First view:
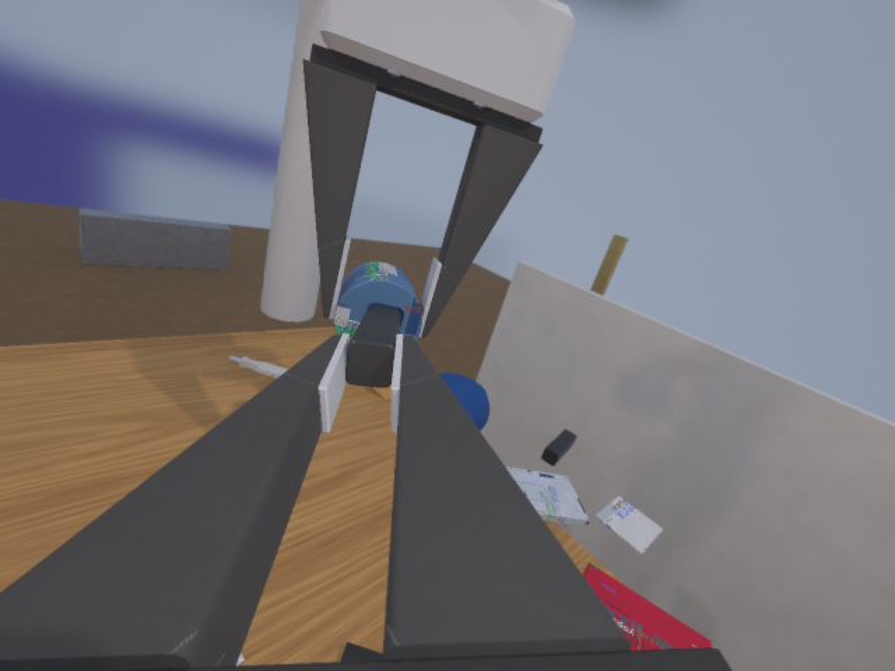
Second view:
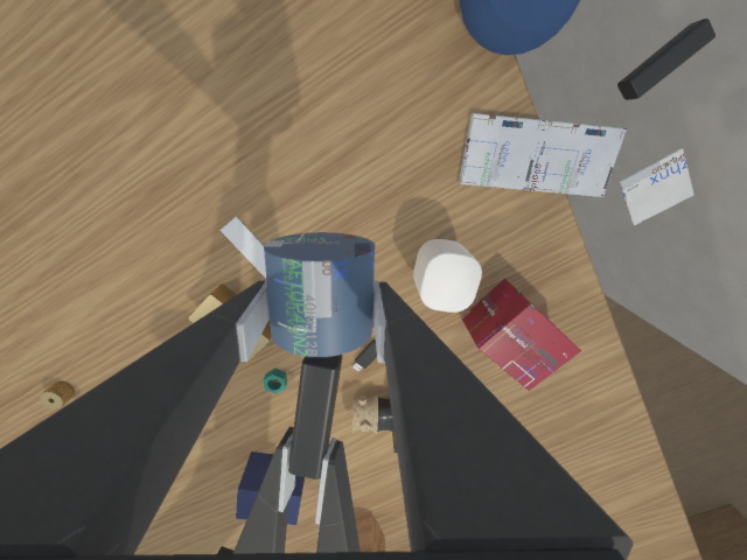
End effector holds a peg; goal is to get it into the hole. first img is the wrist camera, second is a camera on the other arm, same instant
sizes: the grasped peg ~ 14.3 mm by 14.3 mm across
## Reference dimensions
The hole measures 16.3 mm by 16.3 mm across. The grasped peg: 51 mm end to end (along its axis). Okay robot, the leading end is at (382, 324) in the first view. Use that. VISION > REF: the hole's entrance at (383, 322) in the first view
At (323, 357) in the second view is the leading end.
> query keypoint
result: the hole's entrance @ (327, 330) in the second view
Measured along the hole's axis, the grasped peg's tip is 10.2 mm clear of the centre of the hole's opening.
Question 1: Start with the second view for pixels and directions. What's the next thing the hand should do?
Tilt the peg's rear end 9° to the right and 5° away from the viewer, pivoting on its leading end. Roll it 8° clockwise, as seen from its rear end. Shift the peg 1.8 mm to the right and 3.0 mm away from the viewer. Then push it straight in.

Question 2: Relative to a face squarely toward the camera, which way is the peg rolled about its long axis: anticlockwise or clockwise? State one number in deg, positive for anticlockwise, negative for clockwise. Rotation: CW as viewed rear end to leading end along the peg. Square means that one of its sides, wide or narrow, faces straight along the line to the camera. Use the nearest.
+9

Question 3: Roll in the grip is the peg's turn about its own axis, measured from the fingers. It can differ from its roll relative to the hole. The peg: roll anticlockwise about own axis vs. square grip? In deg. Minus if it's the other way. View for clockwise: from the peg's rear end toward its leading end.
-6

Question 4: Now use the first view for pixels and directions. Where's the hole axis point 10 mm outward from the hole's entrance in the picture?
(384, 331)

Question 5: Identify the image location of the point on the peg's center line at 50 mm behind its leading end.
(370, 364)

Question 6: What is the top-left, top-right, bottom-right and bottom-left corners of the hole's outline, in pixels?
(369, 302), (405, 309), (396, 342), (361, 335)

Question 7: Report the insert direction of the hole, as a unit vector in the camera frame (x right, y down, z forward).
[-0.16, -0.39, 0.91]

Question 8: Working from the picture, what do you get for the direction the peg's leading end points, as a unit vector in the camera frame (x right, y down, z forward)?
[-0.06, -0.26, 0.96]

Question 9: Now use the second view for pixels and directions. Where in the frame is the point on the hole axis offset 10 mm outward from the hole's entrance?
(327, 352)

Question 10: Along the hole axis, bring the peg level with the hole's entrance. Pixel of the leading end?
(322, 334)

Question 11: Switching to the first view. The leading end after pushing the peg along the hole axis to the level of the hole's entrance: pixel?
(381, 315)

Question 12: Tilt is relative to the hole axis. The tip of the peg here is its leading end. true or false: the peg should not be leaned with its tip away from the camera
true

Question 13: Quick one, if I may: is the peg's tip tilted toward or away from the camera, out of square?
Away

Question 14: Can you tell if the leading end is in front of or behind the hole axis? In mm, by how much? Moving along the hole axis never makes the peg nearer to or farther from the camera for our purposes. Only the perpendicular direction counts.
In front, 3.5 mm

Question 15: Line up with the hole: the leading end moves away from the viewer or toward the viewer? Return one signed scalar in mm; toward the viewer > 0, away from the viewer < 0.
-3.5
